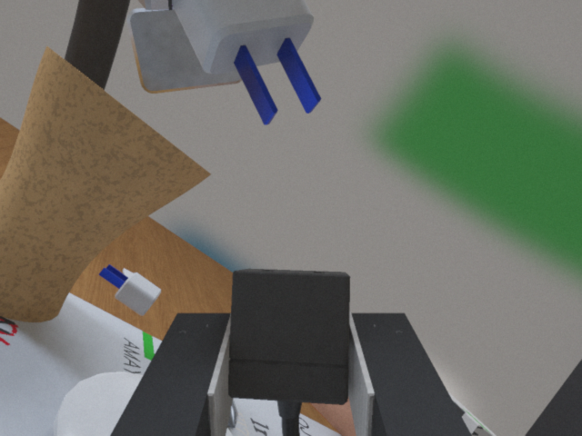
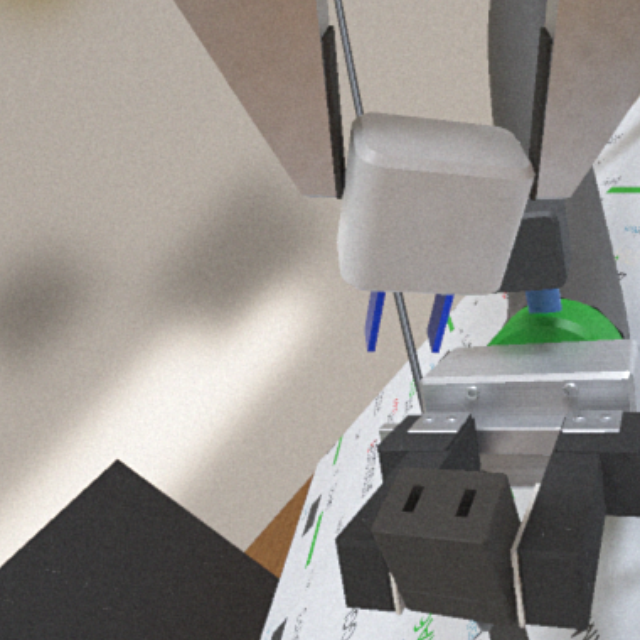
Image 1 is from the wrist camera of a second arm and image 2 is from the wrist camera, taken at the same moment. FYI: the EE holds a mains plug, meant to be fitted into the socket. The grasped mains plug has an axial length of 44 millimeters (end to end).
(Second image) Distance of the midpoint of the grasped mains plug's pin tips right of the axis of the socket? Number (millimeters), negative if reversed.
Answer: +3.6
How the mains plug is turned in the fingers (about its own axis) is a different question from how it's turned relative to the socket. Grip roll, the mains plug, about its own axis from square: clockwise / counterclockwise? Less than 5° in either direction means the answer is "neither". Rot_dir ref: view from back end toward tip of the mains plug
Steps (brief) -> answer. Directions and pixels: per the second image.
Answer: Across its tip, its midline runs from x=365, y=342 to x=435, y=343
Square in the fingers, that would run from x=365, y=337 to x=436, y=348
So it's rolled about 10° counterclockwise
Answer: counterclockwise
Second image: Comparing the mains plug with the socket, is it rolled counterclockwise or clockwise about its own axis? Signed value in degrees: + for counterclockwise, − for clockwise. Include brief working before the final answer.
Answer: Across its tip, its midline runs from x=365, y=342 to x=435, y=343
Matched to the socket, that would run from x=368, y=330 to x=434, y=355
So it's rolled about 30° counterclockwise
Answer: +30
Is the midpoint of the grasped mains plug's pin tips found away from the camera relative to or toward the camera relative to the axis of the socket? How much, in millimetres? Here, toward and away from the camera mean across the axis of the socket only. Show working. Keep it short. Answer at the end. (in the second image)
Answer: The second image: tip at x=401, y=343, socket at x=439, y=500
The first image: tip at x=293, y=113, socket at x=293, y=271
Let g be the gap along the axis, d the offset away from the second image's camera, and s the offset to the right in the second image
s ≈ 3.6 mm
In the second image it looks 30.4 mm out along the axis: 0.72 g + 0.69 d - 0.01 s = 30.4
In the first image it looks 38.3 mm out along the axis: 1.0 g - 0.03 d - 0.02 s = 38.3
Solving: g = 38.5 mm, d = 3.9 mm
Answer: 3.9 mm away
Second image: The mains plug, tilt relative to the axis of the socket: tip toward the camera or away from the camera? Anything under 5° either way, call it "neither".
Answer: away
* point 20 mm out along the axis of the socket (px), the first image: x=296, y=191
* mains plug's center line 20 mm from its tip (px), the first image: x=258, y=43
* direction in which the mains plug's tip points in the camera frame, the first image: [0.43, 0.89, -0.11]
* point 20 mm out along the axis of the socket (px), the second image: x=413, y=432
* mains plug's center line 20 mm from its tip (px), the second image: x=418, y=260
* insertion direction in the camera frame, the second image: [0.26, 0.85, 0.47]
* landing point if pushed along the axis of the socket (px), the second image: x=450, y=482
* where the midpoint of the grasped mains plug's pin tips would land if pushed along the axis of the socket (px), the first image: x=288, y=272
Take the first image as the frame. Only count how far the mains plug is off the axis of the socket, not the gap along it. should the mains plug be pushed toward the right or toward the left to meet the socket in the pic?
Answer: toward the right
